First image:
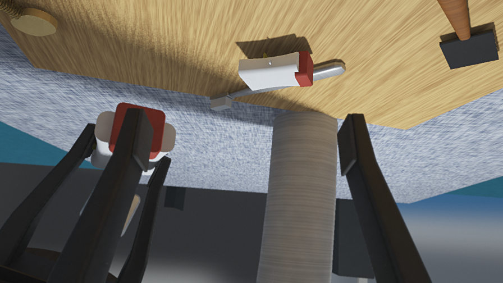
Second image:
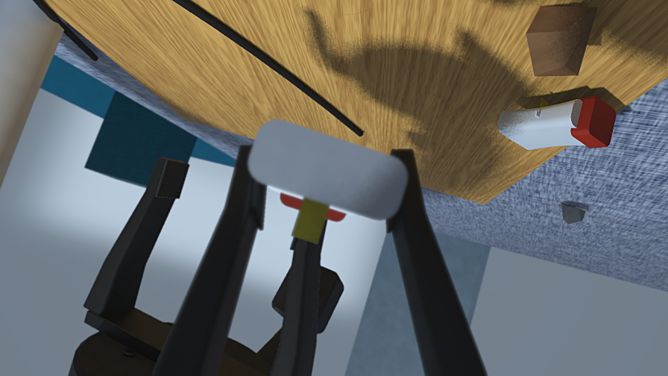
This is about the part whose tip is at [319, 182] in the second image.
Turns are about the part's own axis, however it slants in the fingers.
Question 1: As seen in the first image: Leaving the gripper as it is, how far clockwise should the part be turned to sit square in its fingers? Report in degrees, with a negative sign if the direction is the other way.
+16.6
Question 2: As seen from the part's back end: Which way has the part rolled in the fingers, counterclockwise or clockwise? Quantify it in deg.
16.6 degrees clockwise
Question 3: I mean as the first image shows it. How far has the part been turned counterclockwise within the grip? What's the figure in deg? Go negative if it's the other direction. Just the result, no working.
+16.6
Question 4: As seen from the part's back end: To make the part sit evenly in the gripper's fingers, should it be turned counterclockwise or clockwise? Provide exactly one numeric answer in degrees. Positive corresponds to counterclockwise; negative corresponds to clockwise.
+16.6
